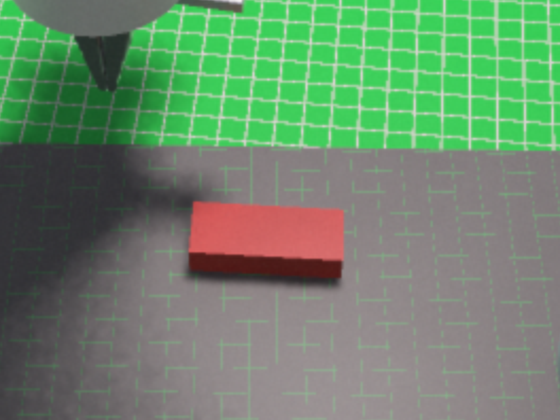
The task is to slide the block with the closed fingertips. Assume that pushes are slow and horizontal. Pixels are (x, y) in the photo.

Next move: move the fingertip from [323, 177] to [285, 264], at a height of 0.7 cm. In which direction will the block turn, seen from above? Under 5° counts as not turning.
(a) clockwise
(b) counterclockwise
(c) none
a
